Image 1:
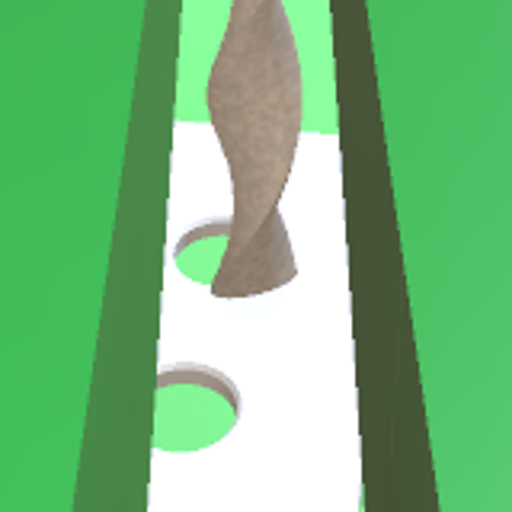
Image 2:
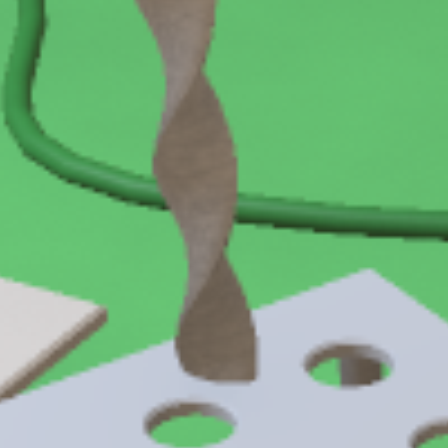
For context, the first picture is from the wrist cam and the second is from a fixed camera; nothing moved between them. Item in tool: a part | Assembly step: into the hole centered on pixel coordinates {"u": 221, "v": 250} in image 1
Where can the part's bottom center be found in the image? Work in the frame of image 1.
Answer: (254, 280)
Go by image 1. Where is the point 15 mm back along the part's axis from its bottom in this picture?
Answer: (254, 143)
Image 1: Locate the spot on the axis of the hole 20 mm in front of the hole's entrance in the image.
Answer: (220, 76)
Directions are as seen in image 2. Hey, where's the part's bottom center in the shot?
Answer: (219, 372)
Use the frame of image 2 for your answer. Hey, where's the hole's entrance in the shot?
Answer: (191, 422)
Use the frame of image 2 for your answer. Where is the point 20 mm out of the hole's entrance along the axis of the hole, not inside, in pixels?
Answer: (178, 263)
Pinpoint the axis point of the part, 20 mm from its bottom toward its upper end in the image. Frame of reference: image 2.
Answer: (201, 216)
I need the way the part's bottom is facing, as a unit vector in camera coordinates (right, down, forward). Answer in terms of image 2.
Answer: [0.00, 0.80, 0.61]
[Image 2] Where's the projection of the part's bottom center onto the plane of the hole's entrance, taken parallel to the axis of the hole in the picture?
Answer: (220, 387)
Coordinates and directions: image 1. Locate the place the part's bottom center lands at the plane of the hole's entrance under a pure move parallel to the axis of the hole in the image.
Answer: (254, 298)
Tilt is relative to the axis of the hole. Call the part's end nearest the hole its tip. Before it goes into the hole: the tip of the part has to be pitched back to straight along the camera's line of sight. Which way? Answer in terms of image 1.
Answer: Away from the lens
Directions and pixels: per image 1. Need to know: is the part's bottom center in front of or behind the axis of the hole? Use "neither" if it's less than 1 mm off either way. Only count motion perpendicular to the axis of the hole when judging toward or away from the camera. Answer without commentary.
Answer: In front
